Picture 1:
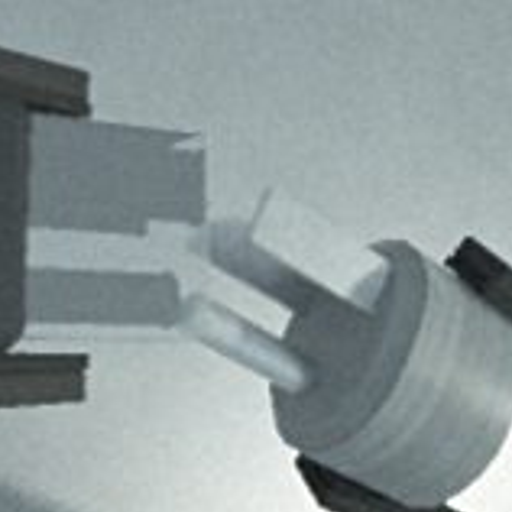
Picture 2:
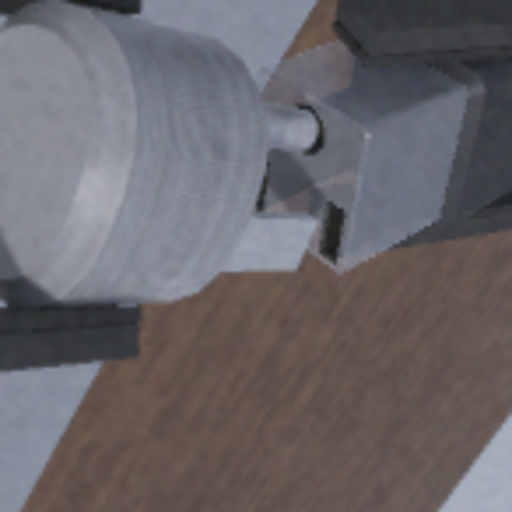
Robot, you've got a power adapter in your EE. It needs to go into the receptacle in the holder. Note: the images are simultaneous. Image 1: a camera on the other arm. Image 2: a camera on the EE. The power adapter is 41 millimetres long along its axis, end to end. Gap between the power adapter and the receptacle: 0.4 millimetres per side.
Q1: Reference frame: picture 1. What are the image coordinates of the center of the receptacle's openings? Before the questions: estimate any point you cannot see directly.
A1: (167, 244)
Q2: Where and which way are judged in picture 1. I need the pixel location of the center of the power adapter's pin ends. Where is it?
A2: (206, 259)
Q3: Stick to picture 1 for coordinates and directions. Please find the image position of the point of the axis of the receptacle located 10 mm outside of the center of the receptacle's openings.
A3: (248, 249)
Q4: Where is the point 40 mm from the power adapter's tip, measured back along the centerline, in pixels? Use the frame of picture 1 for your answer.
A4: (457, 409)
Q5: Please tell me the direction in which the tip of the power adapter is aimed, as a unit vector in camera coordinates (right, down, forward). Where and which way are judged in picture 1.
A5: [-0.75, -0.44, -0.49]
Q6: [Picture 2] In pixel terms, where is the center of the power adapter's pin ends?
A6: (282, 176)
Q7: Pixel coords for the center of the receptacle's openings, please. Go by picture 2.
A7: (299, 172)
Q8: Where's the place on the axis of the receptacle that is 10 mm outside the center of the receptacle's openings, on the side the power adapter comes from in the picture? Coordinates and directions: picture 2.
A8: (237, 200)
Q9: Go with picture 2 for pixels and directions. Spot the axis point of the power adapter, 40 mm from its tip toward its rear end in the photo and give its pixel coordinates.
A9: (15, 152)
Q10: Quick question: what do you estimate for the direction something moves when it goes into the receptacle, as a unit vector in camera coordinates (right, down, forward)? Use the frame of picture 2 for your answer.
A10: [0.68, -0.38, 0.63]
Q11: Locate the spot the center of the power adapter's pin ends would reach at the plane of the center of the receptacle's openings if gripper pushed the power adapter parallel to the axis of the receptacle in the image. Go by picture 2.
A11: (307, 165)
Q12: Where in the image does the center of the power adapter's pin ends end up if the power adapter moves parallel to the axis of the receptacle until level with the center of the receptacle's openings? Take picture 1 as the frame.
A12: (172, 257)
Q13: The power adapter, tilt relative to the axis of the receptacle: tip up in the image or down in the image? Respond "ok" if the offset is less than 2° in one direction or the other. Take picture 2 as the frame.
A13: Down
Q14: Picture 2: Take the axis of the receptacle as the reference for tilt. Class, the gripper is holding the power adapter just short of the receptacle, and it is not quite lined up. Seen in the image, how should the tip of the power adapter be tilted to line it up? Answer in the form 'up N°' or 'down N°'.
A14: up 17°
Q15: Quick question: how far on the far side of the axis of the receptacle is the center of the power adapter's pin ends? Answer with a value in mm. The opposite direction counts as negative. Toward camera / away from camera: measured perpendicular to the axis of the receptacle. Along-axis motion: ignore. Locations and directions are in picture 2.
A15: -1.9
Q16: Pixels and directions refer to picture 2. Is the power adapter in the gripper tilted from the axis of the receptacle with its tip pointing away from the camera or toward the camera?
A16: Away
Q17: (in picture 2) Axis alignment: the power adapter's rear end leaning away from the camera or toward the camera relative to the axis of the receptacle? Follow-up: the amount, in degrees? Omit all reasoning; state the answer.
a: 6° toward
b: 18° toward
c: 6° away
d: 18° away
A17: b
